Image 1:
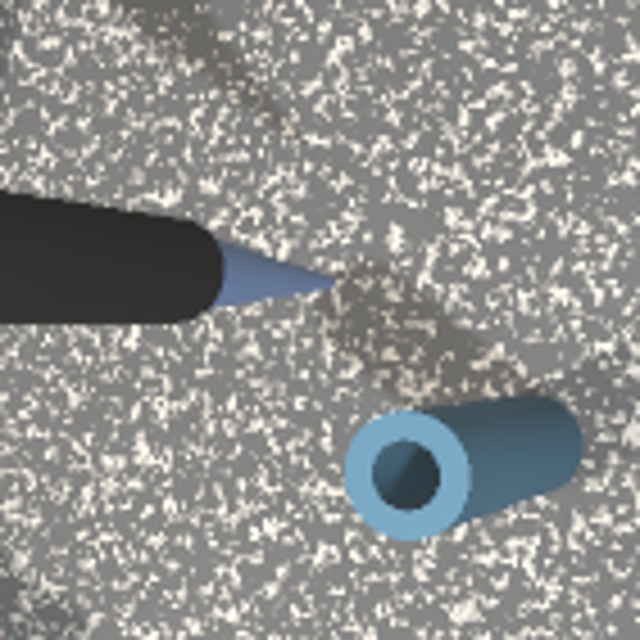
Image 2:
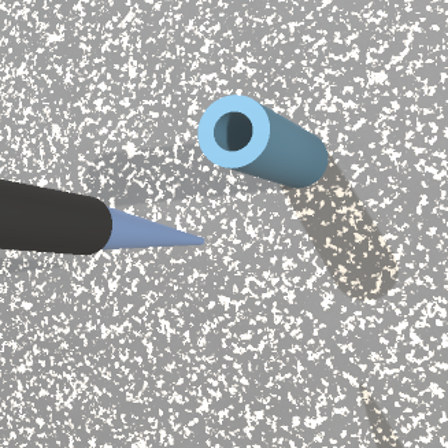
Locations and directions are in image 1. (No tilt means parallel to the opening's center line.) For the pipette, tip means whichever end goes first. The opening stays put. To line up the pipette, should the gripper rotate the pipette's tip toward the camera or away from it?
Rotate the tip 4.1° toward the camera.
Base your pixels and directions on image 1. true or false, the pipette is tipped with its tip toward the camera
false
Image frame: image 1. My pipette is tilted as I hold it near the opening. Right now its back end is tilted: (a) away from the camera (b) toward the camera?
b
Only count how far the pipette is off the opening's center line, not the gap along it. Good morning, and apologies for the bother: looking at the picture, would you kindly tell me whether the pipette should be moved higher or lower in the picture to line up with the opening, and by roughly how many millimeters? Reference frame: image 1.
Lower, by 24.8 mm
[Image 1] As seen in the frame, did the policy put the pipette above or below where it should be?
Above
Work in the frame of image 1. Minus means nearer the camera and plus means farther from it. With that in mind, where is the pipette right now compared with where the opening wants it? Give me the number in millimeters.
+4.0 mm
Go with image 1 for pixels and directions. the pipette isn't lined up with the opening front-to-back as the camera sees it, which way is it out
back, away from the camera
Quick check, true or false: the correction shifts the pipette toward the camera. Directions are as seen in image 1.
True
